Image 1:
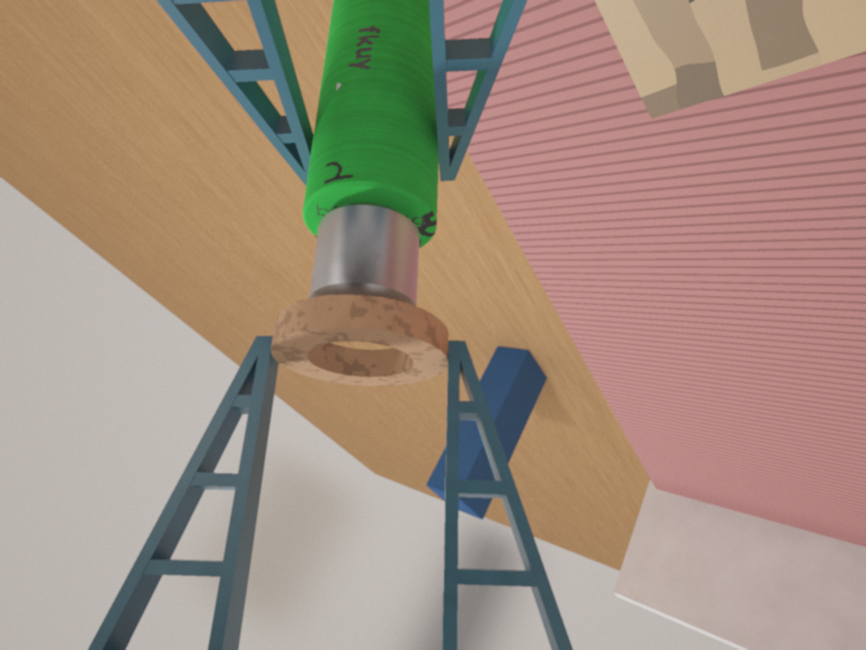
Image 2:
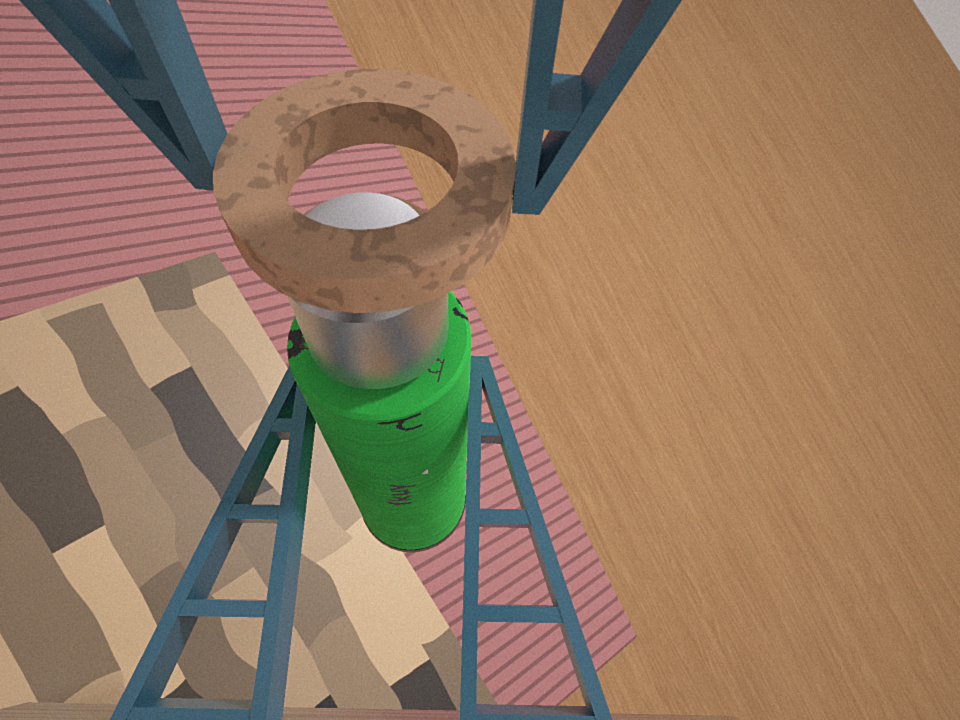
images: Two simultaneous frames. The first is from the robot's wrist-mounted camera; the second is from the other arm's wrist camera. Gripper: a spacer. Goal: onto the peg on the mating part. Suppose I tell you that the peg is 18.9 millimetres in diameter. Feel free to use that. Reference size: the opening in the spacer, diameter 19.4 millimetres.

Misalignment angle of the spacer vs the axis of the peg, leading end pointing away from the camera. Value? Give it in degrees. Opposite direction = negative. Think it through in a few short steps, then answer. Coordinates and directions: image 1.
If it were straight, the spacer would be seen about 68° from end-on
It's seen about 68° from end-on
Its back end leans 68 - 68 = 0°
Answer: 0
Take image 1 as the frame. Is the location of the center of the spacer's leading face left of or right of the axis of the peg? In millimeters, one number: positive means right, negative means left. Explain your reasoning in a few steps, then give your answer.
Leading end at [363, 331], peg at [362, 317]
Gap along the axis ≈ 0.1 mm
Pushed straight on, it lands at [363, 330]
Its miss has a component of 2.4 px right
Scale that way ≈ 5.6 px/mm
Offset = 2.4 / 5.6 = 0.4 mm
Answer: +0.4
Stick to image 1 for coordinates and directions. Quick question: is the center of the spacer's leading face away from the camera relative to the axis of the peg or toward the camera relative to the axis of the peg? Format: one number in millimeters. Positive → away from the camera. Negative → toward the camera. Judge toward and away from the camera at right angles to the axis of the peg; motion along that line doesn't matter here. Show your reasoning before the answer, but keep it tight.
Image 1: leading end at [363, 331], peg at [362, 317]
Image 2: leading end at [373, 201], peg at [360, 241]
Let g be the gap along the axis, d the offset away from image 1's camera, and s the offset to the right in image 1
s ≈ 0.4 mm
In image 1 it looks 2.5 mm out along the axis: 0.92 g + 0.4 d = 2.5
In image 2 it looks 2.4 mm across the axis (right is positive): 0.46 d - 0.89 s = 2.4
Solving: g = 0.1 mm, d = 6.0 mm
Answer: +6.0
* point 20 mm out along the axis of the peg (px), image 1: [352, 431]
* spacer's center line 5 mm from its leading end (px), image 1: [361, 356]
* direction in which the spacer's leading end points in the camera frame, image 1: [0.03, -0.92, 0.38]
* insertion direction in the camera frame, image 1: [0.03, -0.92, 0.38]
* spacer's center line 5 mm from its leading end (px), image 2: [368, 166]
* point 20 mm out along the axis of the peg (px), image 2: [325, 72]
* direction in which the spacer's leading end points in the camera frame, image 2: [-0.04, 0.50, 0.87]
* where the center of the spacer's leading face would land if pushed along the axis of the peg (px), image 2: [373, 202]
